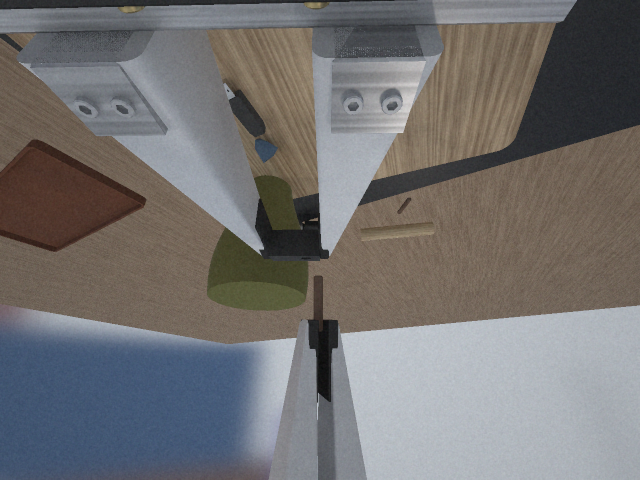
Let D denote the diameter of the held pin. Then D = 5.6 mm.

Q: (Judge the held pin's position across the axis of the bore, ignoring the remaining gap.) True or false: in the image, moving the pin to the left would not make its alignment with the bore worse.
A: True
